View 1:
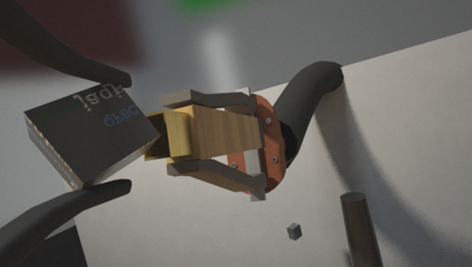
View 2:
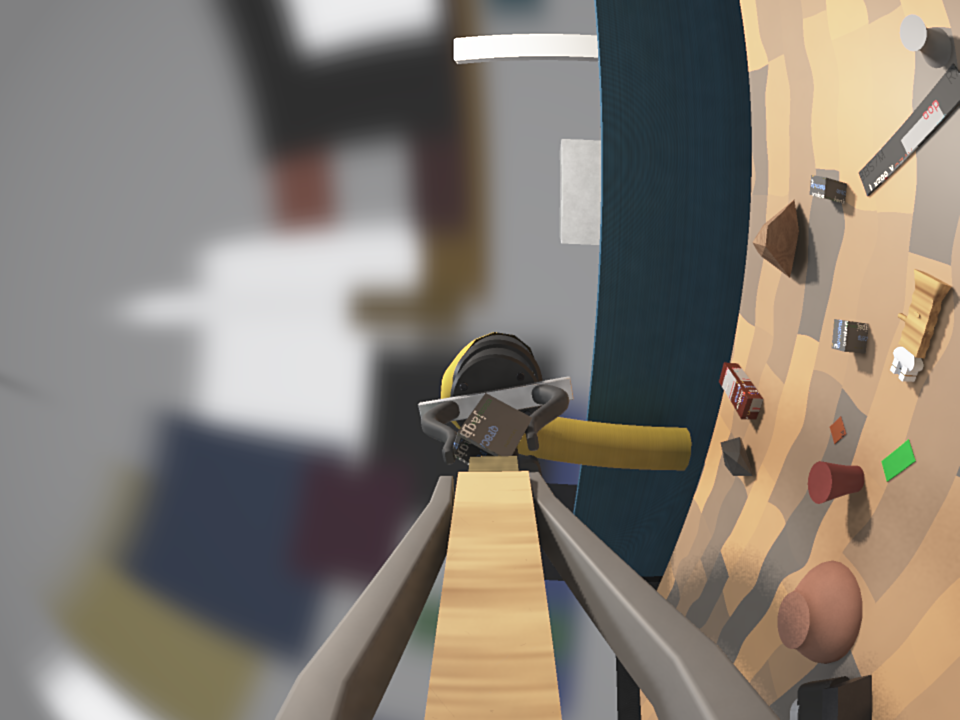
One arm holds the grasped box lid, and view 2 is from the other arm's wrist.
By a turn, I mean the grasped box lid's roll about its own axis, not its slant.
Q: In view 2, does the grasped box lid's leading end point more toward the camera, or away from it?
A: Toward
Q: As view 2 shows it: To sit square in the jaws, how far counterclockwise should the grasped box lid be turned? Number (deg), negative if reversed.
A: 26
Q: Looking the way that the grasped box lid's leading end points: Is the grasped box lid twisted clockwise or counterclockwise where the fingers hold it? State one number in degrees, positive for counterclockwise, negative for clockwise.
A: 26
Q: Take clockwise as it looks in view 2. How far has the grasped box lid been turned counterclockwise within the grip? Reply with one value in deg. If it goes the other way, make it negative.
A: -26
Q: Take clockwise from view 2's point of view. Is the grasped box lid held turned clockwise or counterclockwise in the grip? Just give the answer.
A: Clockwise
